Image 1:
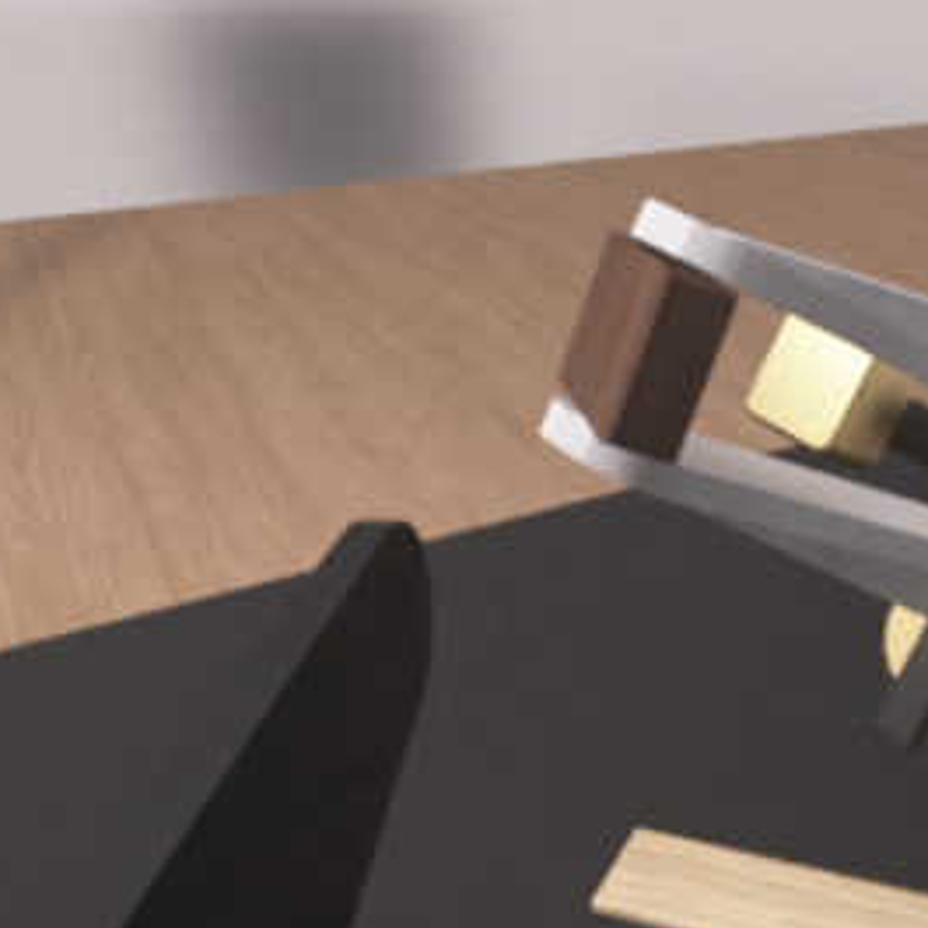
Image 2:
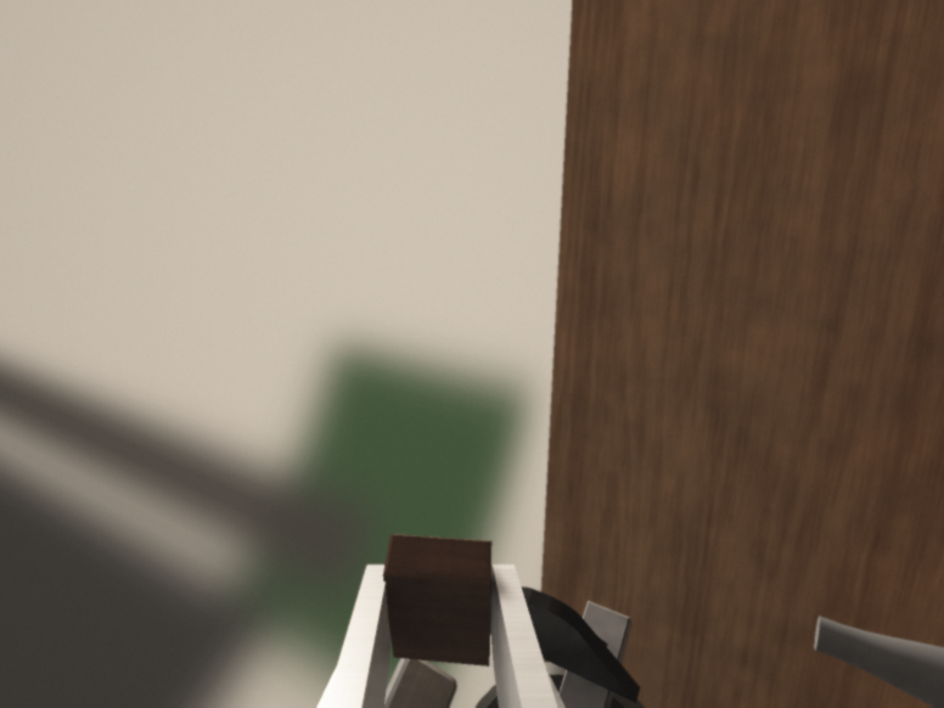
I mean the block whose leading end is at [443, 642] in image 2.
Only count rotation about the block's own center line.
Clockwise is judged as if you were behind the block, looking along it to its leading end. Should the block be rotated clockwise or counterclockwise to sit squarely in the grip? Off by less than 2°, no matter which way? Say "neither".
counterclockwise
